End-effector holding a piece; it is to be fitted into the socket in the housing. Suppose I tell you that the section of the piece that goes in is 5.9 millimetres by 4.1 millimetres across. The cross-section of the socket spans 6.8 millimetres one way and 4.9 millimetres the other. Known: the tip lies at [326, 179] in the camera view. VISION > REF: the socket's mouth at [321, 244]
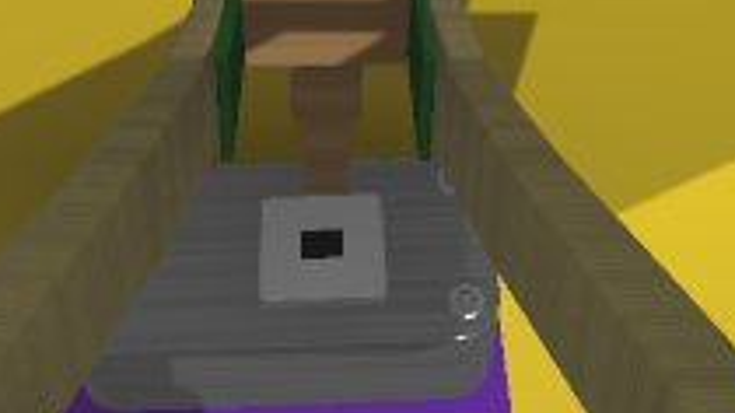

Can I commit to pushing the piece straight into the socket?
No. Tilt the piece's back end 2.2 degrees left, pivoting on its tip. Shift the piece 1.4 mm left and 5.2 mm away from the camera. Then guide it straight in.
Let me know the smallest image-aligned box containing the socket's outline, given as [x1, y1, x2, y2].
[300, 229, 343, 259]
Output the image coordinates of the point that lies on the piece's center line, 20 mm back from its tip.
[326, 92]
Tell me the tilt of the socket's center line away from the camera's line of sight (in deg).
28.2
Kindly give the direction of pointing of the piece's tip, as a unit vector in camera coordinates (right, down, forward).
[0.00, 0.68, 0.73]
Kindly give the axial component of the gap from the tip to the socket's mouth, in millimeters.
27.5
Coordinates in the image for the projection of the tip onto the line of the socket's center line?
[313, 147]
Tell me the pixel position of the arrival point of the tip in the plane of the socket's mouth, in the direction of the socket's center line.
[333, 274]
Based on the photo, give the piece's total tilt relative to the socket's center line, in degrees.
2.2
